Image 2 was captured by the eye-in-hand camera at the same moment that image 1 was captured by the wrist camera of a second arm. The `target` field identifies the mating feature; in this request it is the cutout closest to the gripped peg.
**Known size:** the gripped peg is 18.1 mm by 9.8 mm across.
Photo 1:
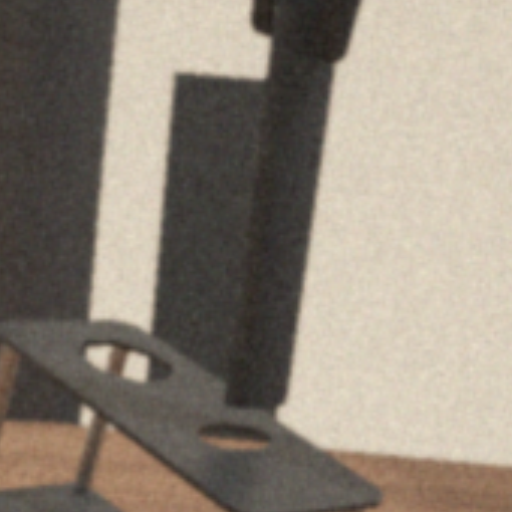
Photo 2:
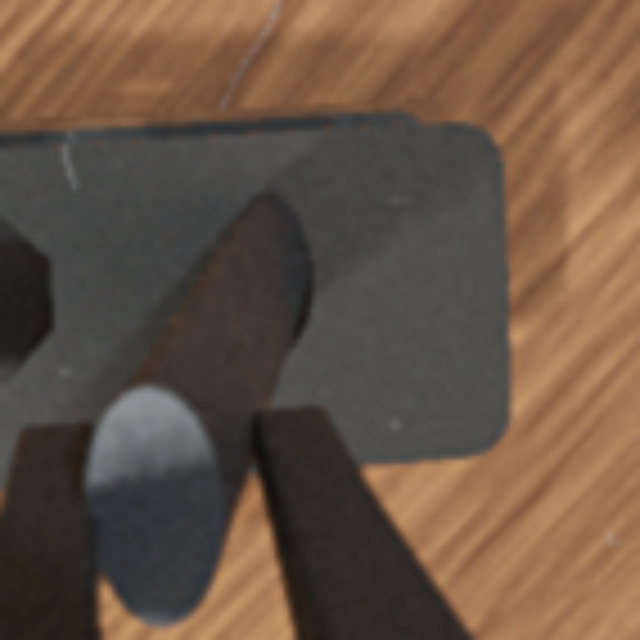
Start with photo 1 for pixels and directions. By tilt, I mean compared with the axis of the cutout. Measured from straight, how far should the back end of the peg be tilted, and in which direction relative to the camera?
5°, toward the camera
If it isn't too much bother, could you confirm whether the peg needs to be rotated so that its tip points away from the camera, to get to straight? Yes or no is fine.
Yes
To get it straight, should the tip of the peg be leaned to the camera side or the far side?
Lean it 5° to the far side.
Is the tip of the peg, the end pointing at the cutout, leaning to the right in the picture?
Yes
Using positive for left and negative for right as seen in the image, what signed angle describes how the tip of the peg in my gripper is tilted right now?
-10°
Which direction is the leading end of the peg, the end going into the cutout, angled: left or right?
right
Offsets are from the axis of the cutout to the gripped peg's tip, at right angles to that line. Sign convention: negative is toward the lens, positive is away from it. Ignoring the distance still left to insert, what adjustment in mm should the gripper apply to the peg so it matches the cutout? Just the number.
-3.1
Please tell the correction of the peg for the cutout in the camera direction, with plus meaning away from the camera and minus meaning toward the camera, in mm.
-3.1 mm
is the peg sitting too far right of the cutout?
yes
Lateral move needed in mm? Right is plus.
-2.1 mm
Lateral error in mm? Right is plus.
2.1 mm
